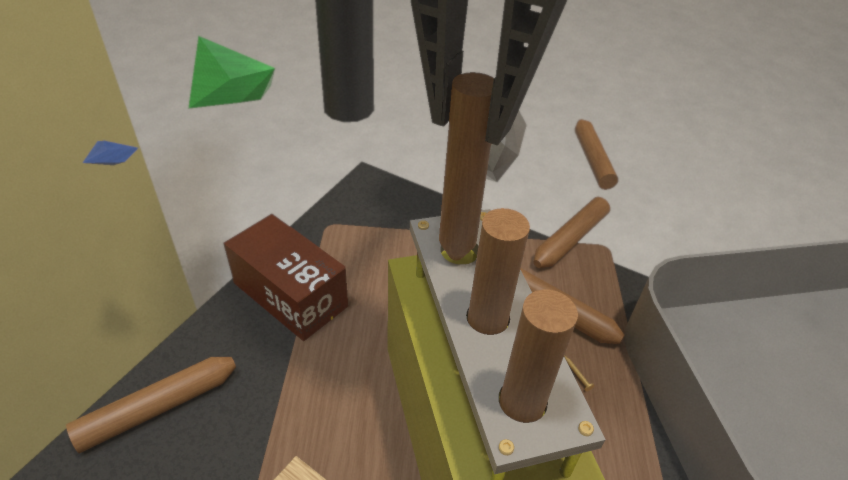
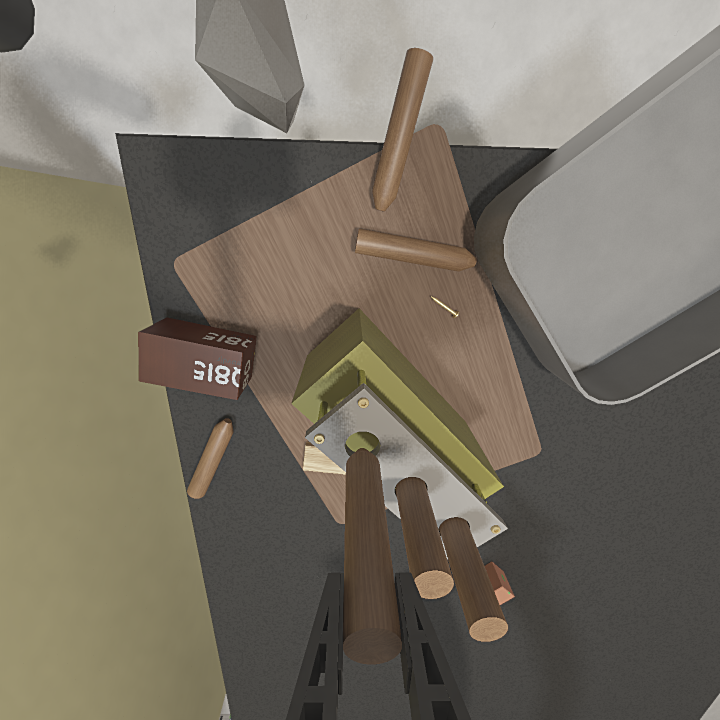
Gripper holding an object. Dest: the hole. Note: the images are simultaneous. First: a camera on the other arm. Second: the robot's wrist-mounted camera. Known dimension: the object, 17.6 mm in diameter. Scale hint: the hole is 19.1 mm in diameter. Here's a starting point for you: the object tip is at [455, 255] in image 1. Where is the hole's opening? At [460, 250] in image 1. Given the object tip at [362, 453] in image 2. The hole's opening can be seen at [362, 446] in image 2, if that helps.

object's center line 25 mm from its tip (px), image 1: [460, 216]
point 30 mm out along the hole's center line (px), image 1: [466, 202]
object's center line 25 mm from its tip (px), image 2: [363, 486]
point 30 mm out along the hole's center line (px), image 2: [364, 486]
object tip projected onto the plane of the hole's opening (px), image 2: [362, 452]
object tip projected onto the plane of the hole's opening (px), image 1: [455, 255]
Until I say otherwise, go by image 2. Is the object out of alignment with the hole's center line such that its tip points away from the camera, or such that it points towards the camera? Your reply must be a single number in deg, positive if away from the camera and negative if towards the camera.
0
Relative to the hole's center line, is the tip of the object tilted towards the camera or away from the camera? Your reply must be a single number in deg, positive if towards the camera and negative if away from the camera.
0
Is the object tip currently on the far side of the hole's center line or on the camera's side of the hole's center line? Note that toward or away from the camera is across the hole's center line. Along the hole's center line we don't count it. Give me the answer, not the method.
far side
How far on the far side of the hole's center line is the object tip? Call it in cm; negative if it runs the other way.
+0.43
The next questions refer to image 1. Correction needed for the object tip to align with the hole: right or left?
right
